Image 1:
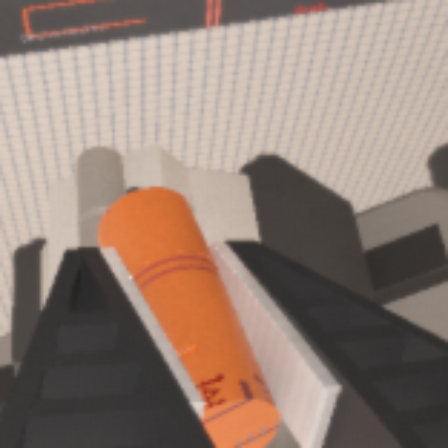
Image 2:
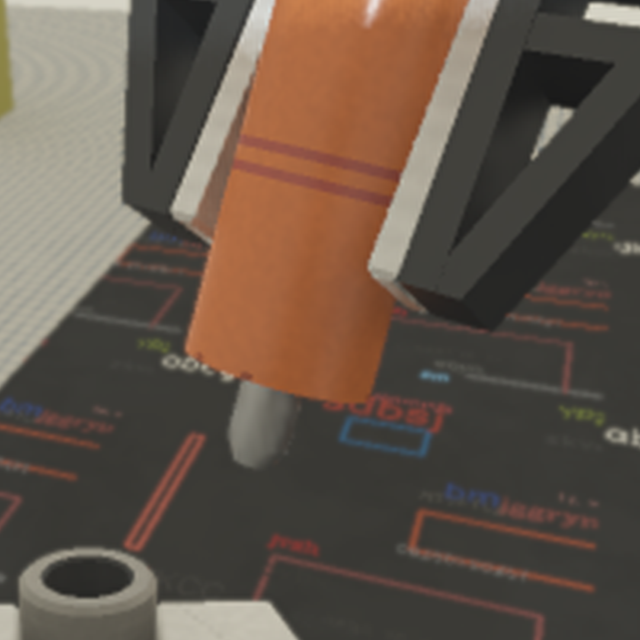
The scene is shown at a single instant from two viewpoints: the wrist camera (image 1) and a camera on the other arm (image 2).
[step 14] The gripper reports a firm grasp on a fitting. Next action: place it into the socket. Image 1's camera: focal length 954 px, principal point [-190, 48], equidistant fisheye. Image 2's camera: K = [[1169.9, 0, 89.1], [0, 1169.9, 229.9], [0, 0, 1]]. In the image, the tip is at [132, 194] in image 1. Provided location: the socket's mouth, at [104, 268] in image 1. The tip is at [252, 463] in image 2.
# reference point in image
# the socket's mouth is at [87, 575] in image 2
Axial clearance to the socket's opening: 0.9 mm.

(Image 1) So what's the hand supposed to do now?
Tilt the fitting's tail end 11° left and 10° farther from the camera, pivoting on its tip. Move the fitting 4.9 mm left and 19.1 mm farther from the camera. Then slide it straight in.
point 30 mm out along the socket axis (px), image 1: [108, 440]
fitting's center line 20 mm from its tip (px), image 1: [170, 292]
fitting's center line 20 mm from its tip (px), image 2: [322, 196]
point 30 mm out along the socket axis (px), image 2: [81, 69]
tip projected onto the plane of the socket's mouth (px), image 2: [252, 475]
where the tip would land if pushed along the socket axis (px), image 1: [132, 189]
